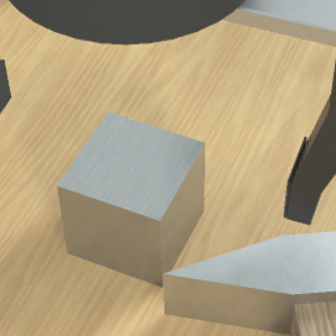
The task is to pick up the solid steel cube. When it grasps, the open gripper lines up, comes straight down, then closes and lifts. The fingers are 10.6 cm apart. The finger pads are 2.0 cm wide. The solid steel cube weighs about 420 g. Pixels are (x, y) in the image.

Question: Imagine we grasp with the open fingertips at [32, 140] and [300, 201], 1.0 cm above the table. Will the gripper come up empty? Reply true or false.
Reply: false
